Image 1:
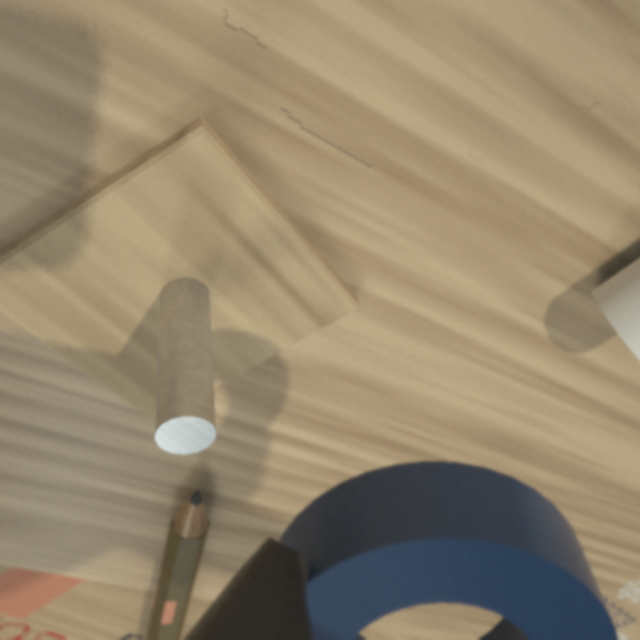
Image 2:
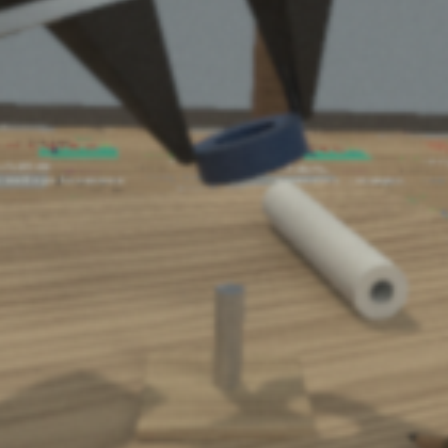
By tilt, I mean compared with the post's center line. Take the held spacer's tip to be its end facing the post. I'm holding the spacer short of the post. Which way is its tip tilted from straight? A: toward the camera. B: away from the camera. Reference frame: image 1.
B
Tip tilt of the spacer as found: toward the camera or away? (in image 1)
As found, the tip is tilted 17.6° away from the camera.
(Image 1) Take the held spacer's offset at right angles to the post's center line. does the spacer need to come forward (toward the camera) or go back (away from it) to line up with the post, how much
back, 6.5 mm
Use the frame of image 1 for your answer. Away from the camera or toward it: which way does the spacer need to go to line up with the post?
away
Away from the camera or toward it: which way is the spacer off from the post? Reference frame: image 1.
toward
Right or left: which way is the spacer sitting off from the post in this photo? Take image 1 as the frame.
right
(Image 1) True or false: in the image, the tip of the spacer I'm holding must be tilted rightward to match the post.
False
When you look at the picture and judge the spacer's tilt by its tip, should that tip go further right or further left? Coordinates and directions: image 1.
The tip should go further left.
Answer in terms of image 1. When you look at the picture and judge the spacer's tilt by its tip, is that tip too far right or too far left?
The tip is too far right.
